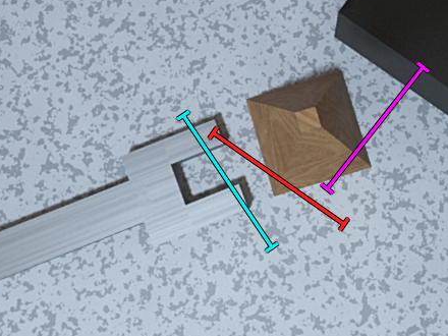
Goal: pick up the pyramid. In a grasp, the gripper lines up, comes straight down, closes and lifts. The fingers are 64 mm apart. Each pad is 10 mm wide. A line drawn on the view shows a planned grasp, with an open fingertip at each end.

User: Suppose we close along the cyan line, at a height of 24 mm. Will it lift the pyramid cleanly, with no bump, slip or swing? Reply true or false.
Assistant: false
